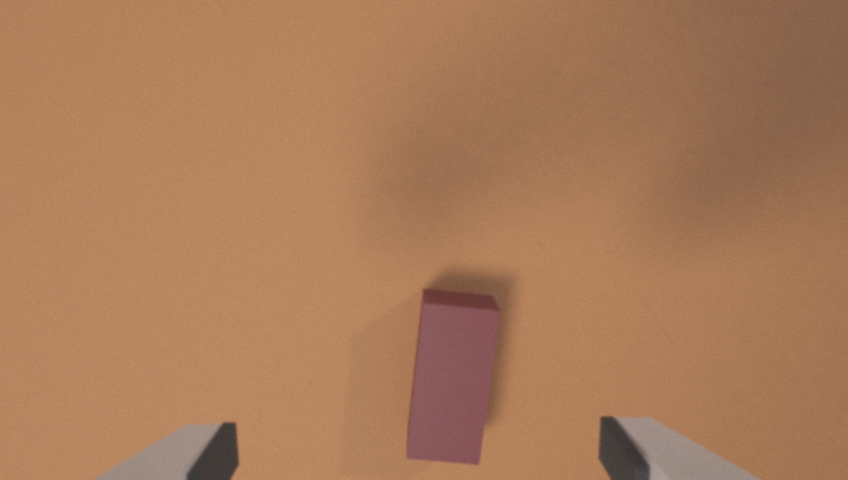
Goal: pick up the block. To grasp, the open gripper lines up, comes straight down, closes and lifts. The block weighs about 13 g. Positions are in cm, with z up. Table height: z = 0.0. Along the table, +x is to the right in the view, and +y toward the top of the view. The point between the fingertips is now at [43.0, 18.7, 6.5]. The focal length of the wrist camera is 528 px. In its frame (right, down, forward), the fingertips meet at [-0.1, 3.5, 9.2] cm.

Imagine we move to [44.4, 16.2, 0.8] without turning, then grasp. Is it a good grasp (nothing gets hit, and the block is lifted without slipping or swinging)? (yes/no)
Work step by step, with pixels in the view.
Open fingertips: [359, 414] and [576, 410]
Their height above the table: 0.8 cm
Way in: clear.
The fingers overlap it by 0.7 cm from their tips.
Width at the pads: 1.9 cm
Once gripped, the pads press on it head-on.
Weight: about 13 g
Center of mass: [450, 374], 1.2 cm horizontally from the middle of where it's gripped
The pads can hold that.
Answer: yes

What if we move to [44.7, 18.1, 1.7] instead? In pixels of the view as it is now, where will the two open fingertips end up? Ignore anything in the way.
[364, 366] and [598, 362]
